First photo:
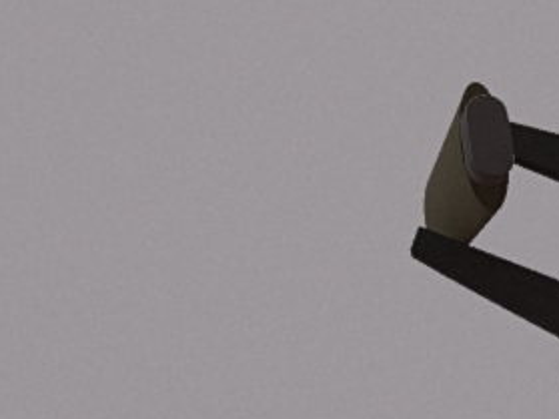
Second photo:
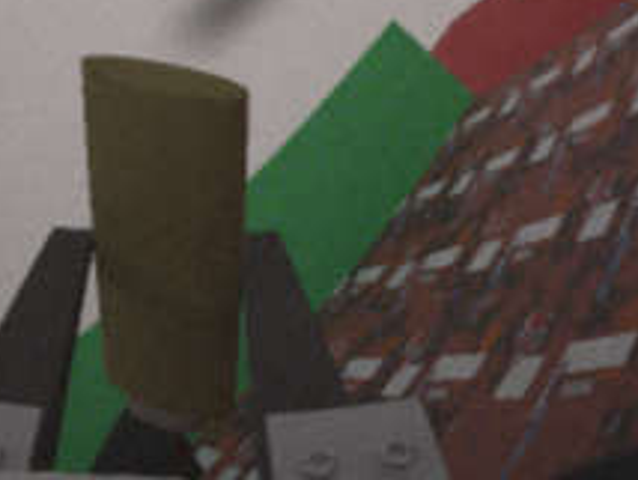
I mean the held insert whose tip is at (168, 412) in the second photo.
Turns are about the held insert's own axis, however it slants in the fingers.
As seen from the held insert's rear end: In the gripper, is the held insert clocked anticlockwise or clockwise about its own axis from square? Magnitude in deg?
26.3° clockwise

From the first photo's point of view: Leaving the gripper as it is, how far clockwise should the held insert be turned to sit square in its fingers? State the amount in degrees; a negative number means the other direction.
26.3

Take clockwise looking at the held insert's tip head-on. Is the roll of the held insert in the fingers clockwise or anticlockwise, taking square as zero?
anticlockwise

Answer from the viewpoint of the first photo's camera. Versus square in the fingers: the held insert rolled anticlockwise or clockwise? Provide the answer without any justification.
anticlockwise
